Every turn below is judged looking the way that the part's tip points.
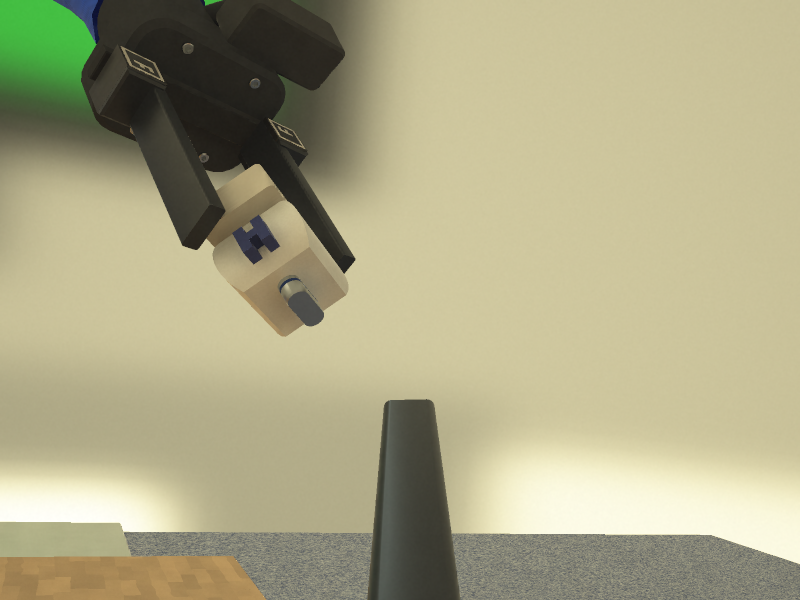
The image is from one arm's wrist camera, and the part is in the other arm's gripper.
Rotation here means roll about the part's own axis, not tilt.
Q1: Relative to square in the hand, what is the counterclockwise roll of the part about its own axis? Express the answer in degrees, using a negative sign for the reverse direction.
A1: 25
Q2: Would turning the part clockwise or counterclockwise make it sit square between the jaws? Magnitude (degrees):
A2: Clockwise, 25 degrees
